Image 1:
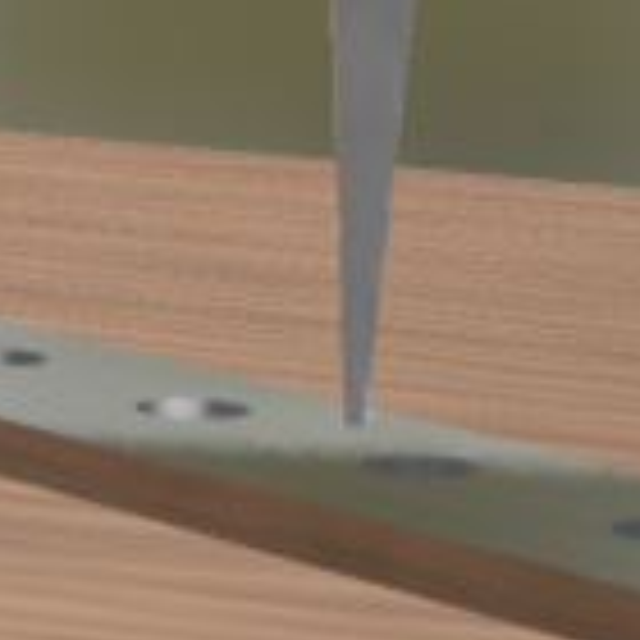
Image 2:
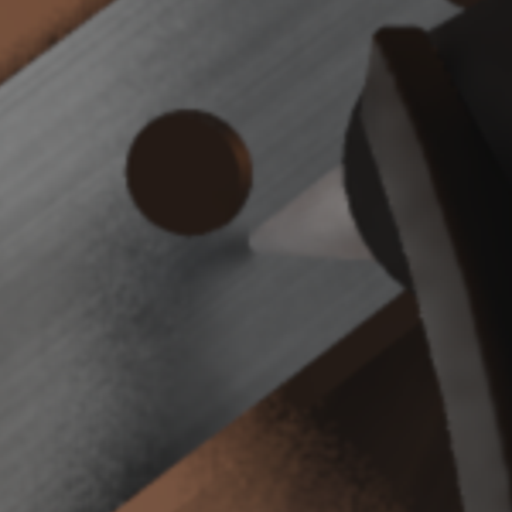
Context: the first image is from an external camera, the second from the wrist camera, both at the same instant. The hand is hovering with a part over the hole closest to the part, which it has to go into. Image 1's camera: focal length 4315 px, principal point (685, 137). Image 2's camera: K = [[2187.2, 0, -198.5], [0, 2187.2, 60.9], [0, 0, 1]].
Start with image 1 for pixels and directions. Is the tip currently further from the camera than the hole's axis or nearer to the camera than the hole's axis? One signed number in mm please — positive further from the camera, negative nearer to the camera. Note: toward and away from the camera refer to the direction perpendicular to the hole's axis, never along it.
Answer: -4.7

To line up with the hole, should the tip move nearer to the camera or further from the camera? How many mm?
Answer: 4.7 mm further

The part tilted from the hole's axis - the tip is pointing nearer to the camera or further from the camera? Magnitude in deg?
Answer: 1° nearer
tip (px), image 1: (353, 424)
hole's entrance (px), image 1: (420, 466)
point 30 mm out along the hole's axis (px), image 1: (438, 67)
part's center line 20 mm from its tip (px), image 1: (365, 154)
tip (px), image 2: (261, 241)
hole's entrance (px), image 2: (189, 172)
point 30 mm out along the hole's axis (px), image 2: (276, 126)
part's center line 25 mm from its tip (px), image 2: (343, 216)
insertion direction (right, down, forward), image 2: [0.00, 0.14, 0.99]
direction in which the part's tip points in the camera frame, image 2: [0.01, 0.14, 0.99]
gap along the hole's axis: 3.8 mm
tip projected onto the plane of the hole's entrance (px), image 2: (251, 244)
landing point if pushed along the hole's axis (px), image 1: (351, 474)
